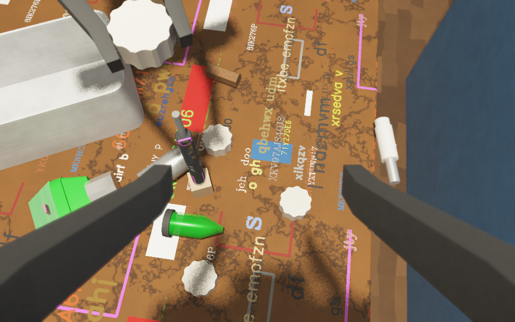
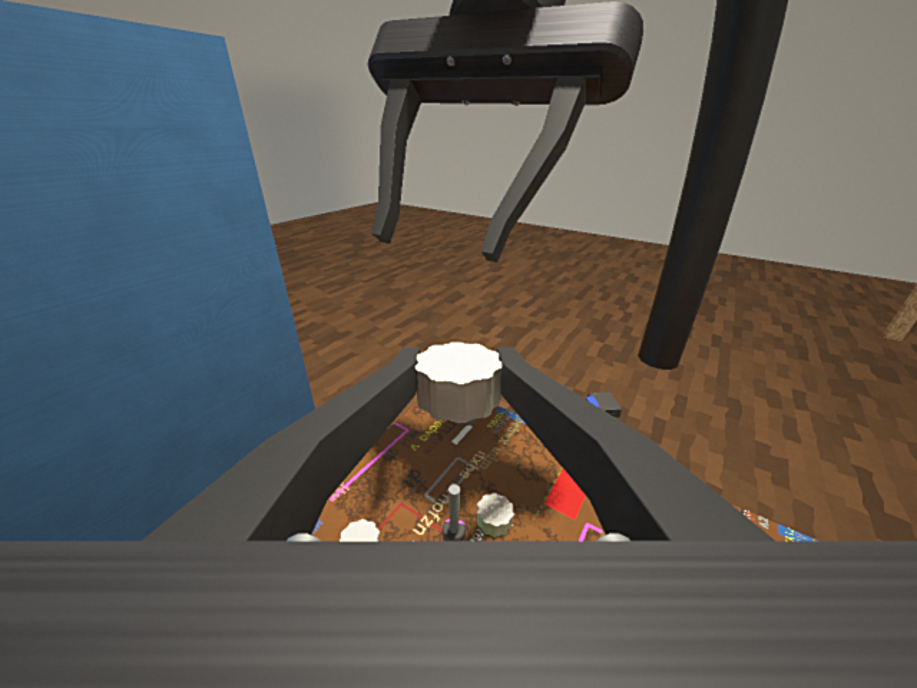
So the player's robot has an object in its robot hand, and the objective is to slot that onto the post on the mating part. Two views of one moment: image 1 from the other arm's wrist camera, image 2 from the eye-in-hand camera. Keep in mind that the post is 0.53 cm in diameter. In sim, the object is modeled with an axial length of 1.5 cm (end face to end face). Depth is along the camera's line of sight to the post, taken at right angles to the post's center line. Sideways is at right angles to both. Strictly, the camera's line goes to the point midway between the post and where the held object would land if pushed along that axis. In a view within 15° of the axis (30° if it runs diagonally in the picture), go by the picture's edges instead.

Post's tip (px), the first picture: x=175, y=113
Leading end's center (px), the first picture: x=146, y=43
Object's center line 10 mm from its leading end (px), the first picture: x=142, y=31
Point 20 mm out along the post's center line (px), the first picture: x=169, y=97
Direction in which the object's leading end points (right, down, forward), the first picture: [-0.07, 0.30, 0.95]
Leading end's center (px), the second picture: x=458, y=397
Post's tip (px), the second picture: x=454, y=489
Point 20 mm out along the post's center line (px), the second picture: x=454, y=460
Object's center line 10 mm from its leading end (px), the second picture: x=458, y=374
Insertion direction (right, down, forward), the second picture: [-0.01, 0.86, 0.52]
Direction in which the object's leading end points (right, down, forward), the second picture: [0.00, 0.91, 0.42]
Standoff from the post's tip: 62.0 mm
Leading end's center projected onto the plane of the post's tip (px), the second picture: x=457, y=503
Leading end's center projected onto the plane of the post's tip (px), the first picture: x=169, y=105
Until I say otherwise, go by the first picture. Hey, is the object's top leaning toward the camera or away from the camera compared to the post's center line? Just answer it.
Toward
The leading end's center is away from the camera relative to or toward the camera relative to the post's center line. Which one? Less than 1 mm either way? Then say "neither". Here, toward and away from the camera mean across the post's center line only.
Away
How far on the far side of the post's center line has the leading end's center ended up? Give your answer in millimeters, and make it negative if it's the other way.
7.6
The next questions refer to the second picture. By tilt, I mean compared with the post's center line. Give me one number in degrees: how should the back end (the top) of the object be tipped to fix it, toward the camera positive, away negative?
+6.1°
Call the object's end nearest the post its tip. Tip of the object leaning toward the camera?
Yes
